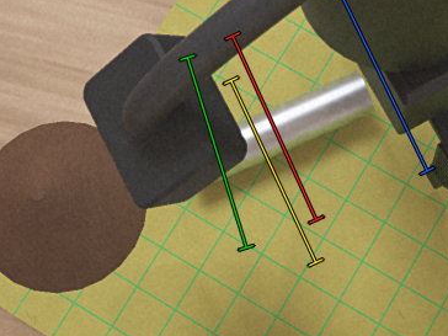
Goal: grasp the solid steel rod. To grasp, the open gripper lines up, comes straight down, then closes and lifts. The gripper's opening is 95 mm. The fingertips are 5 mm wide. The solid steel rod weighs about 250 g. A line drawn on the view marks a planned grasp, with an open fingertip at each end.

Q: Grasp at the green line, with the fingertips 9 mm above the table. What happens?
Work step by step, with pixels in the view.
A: Open fingertips: (187, 57) and (246, 247)
Way in: clear.
The fingers overlap it by 12 mm from their tips.
Width at the pads: 21 mm
Once gripped, the pads press on it head-on.
Weight: about 250 g
Center of mass: (277, 130), 30 mm horizontally from the middle of where it's gripped
The pads can hold that.
Answer: It's held firmly, and lifts cleanly.
